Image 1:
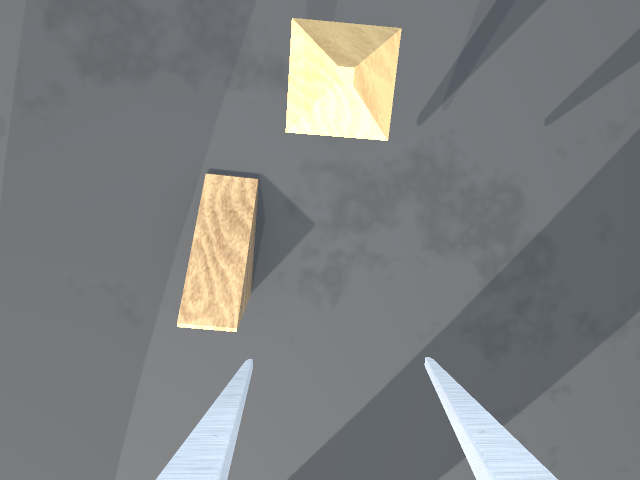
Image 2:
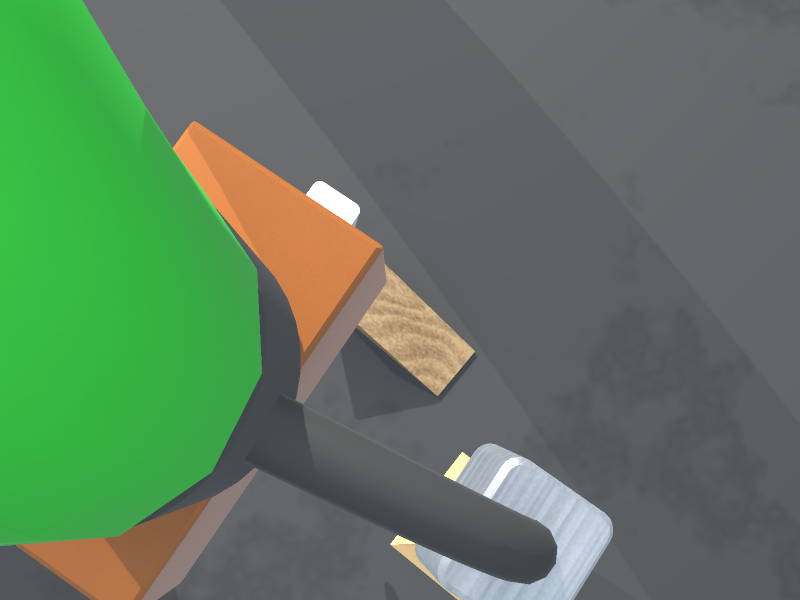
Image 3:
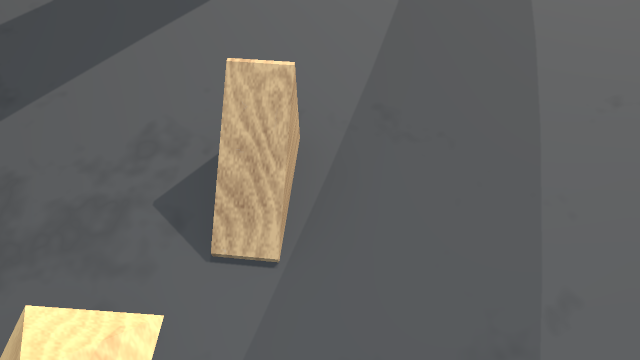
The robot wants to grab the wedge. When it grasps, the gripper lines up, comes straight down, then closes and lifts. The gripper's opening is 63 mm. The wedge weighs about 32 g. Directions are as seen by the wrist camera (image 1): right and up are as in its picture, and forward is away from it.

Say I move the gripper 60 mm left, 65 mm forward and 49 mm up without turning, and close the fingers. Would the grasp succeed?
Yes.

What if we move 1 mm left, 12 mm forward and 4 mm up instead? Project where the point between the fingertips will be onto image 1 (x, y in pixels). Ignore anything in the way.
[335, 341]

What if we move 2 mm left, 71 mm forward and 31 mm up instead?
[329, 265]

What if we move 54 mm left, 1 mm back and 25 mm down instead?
[192, 432]

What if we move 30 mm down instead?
[339, 445]

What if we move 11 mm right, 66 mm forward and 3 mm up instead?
[354, 319]

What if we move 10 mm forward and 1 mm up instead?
[336, 351]

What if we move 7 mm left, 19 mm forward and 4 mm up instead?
[321, 337]

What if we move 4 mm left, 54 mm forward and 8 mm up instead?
[325, 313]
